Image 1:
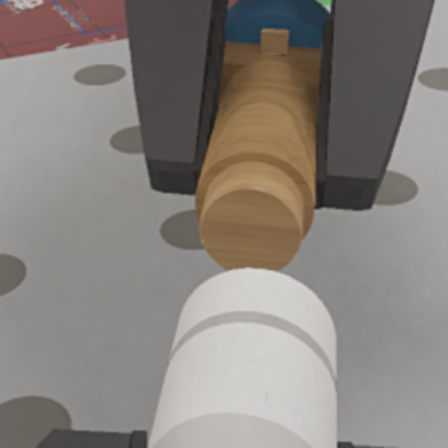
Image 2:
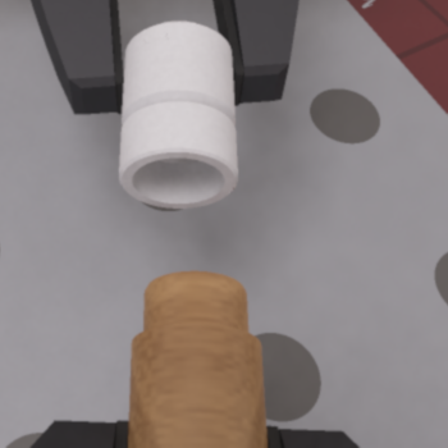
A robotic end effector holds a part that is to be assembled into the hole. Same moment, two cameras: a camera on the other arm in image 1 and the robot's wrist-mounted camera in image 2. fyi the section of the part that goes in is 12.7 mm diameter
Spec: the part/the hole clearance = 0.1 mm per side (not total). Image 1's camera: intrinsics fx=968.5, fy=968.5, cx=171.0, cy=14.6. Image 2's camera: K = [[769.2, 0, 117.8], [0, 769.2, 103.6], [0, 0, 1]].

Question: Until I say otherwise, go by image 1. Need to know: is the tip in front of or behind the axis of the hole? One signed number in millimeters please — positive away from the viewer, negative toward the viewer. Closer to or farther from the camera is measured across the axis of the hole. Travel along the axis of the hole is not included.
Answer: -2.3
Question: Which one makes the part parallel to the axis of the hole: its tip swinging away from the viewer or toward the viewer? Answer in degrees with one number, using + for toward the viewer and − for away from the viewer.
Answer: 0
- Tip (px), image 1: (250, 233)
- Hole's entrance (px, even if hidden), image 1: (256, 335)
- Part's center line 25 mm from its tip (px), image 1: (263, 147)
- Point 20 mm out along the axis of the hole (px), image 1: (267, 239)
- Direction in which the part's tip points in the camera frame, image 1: [-0.15, 0.29, -0.94]
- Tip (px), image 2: (195, 290)
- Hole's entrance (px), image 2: (178, 182)
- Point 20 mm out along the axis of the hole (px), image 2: (178, 321)
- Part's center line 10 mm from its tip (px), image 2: (196, 372)
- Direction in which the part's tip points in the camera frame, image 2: [0.05, -0.82, 0.58]
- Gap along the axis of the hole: 16.8 mm
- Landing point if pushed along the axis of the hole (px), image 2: (193, 173)
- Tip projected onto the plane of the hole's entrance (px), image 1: (237, 313)
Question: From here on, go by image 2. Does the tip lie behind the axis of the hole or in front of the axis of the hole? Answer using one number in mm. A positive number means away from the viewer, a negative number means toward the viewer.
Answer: -2.3
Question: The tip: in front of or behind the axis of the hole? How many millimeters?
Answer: 2.3 mm in front
